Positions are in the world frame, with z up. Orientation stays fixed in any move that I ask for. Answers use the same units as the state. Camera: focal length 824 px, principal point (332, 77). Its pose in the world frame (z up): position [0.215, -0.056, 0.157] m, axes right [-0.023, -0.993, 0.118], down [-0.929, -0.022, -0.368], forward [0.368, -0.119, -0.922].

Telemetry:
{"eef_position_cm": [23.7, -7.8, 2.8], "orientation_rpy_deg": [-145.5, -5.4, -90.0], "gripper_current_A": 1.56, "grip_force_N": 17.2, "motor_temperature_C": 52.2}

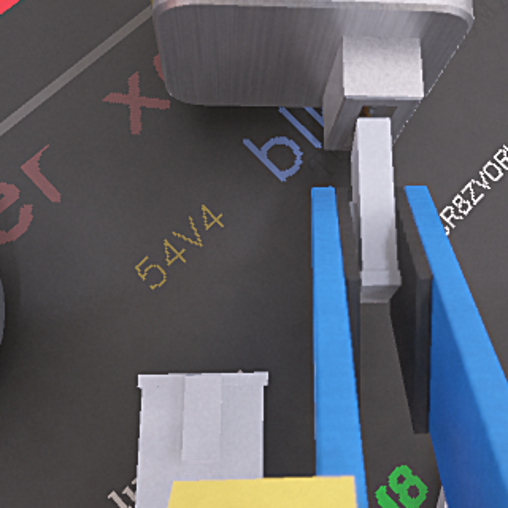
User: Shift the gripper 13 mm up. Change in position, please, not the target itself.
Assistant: [0.0, 0.0, 1.3]

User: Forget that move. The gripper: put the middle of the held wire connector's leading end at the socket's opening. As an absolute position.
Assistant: [23.9, -7.8, 2.8]
